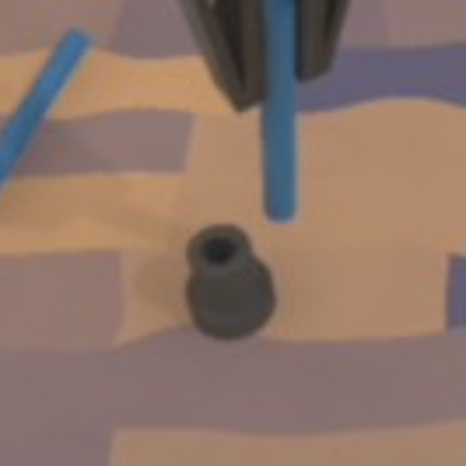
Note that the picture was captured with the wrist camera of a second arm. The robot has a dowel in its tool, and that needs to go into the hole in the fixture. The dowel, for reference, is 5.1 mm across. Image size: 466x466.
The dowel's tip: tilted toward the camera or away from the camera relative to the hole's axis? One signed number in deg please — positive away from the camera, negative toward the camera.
4.4
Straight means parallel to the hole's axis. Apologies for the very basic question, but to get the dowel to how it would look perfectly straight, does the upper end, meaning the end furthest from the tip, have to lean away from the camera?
Yes
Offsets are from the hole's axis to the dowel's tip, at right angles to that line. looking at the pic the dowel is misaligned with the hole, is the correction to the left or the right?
to the left
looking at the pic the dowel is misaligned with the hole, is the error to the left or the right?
to the right
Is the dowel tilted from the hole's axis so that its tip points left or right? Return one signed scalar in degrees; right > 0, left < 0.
-5.5
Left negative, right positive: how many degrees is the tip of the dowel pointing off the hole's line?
-5.5°
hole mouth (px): [218, 247]
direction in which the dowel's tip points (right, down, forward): [-0.06, 0.64, 0.77]
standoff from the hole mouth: 3.5 mm
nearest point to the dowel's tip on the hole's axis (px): [214, 234]
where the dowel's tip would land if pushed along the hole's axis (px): [282, 223]
